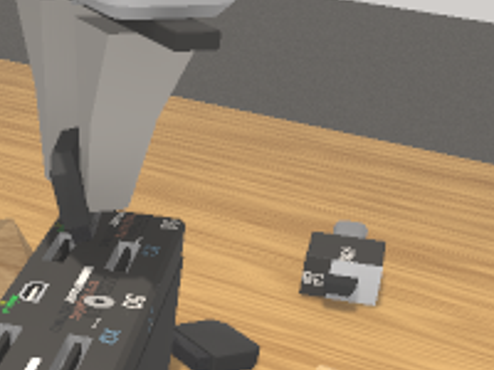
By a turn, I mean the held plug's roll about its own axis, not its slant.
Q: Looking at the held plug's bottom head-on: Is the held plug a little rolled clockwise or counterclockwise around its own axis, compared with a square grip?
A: counterclockwise
